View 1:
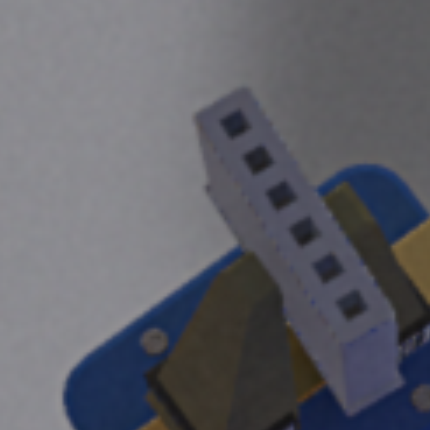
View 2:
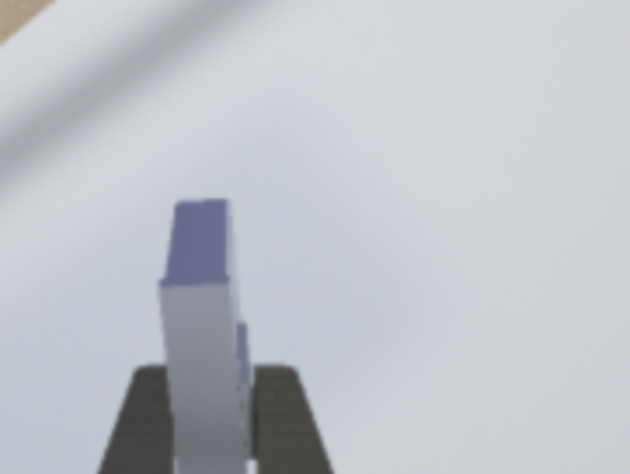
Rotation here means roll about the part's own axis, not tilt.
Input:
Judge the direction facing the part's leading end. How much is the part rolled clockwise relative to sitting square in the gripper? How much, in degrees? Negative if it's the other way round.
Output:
5

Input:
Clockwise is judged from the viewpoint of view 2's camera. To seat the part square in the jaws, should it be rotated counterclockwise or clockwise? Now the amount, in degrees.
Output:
5° clockwise

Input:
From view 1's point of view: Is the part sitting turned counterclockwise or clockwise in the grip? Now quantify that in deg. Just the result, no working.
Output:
5° clockwise
